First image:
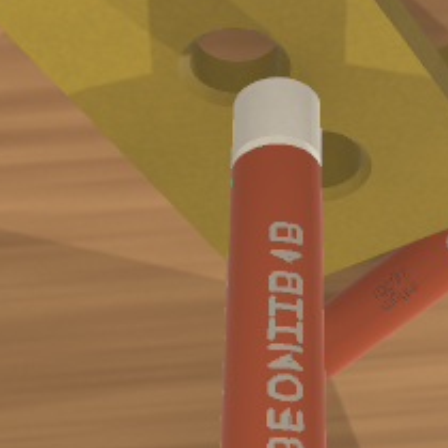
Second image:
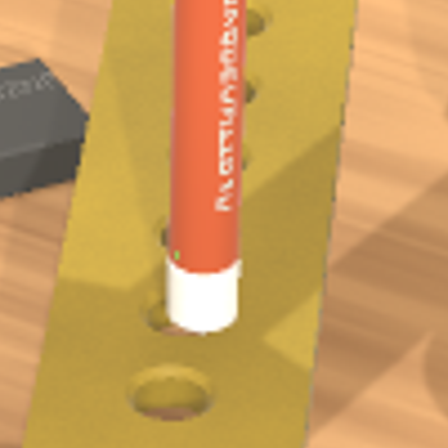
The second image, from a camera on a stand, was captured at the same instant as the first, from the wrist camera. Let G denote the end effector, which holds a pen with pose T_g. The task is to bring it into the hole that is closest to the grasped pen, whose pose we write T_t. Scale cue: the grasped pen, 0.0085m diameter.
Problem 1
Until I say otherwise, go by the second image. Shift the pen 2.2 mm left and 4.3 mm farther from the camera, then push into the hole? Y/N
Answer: Yes. It's already straight, so go ahead.
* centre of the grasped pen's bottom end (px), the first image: x=277, y=99
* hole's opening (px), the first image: x=234, y=68
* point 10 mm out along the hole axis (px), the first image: x=229, y=144
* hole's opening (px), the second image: x=184, y=310
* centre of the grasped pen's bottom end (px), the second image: x=202, y=316
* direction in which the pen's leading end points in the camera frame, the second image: [-0.02, 0.83, 0.56]
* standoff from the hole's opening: 2.1 mm
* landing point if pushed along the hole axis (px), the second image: x=201, y=331
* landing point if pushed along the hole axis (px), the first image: x=277, y=84
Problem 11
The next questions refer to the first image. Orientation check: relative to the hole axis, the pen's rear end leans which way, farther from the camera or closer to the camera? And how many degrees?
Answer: 1.0 degrees farther
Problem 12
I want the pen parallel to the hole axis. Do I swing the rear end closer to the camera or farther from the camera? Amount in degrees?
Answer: 1.0 degrees closer
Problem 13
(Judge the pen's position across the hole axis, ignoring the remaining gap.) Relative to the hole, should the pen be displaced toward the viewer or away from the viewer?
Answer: Toward the viewer
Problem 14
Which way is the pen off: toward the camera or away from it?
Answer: Away from the camera, 2.1 mm.
